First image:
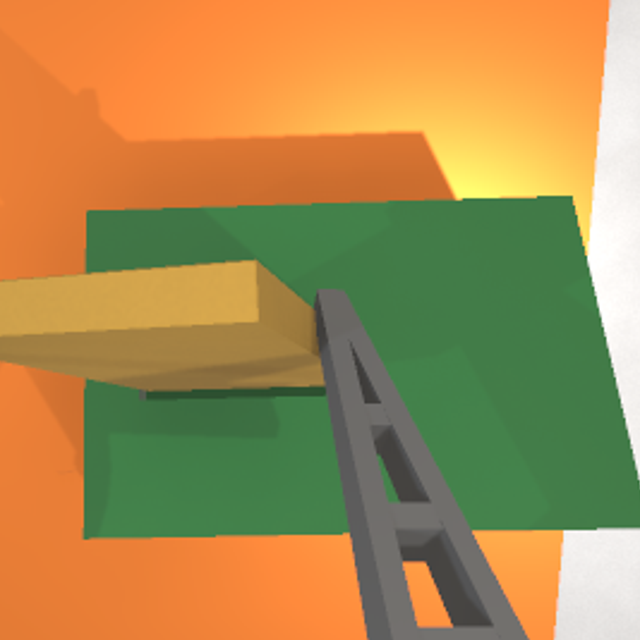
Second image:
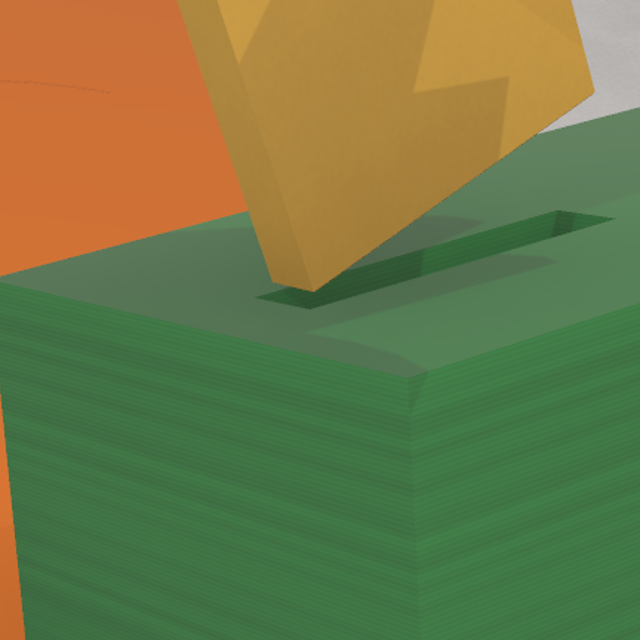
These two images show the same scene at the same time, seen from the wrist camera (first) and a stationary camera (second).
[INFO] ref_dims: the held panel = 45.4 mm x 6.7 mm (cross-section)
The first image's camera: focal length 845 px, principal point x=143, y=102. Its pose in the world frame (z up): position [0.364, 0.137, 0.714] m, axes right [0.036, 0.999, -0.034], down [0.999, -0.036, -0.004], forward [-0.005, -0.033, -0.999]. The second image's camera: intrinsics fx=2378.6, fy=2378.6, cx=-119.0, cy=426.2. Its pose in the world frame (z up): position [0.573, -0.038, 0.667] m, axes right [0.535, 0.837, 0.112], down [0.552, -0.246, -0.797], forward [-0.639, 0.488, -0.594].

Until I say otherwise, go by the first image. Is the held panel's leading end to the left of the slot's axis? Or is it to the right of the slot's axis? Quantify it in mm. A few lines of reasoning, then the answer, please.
Tip at x=251, y=371, slot at x=248, y=375
Gap along the axis ≈ 8.1 mm
Pushed straight in, it lands at x=248, y=375
Its miss has a component of 0.5 px to the right
Scale that way ≈ 4.62 px/mm
Offset = 0.5 / 4.62 = 0.1 mm
Final answer: 0.1 mm right
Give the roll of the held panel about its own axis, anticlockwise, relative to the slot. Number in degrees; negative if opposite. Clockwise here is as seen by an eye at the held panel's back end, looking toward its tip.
-1
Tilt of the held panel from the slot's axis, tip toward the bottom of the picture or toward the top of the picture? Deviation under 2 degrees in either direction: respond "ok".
ok
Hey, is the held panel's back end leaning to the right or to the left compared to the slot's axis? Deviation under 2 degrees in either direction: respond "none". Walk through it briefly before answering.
Tip at x=251, y=371
50 mm back along its center line: x=174, y=342
If it were straight, that would be at x=274, y=334
The difference has a component of 99.2 px to the left
At about 6.42 px/mm, that's 99.2 / 6.42 = 15.5 mm
Its back end leans asin(15.5 / 50) = 18° that way, so its tip points to the right
Final answer: Left
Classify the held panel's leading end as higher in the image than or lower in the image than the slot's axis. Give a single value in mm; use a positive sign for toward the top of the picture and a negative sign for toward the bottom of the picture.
+0.1
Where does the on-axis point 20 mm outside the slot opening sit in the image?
x=255, y=364
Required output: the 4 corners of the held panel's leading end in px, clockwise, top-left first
x=149, y=358, x=360, y=349, x=364, y=384, x=149, y=391
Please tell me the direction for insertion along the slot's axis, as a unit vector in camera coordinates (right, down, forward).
[0.05, 0.40, 0.91]
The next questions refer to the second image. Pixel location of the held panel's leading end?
x=437, y=186
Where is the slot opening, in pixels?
x=440, y=257
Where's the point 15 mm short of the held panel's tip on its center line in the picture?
x=401, y=67
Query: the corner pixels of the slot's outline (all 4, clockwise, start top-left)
x=254, y=297, x=557, y=210, x=616, y=218, x=309, y=309
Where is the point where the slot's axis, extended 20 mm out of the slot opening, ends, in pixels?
x=432, y=81
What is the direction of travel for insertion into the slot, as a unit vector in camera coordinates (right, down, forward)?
[0.11, 0.95, 0.29]
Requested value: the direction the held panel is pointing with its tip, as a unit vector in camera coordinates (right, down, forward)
[0.36, 0.83, 0.43]
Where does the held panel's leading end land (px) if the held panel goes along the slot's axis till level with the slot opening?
x=440, y=256
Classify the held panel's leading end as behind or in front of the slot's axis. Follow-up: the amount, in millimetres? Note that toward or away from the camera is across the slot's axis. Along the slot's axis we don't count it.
0.2 mm behind
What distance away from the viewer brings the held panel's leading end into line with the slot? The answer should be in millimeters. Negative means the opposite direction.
-0.2
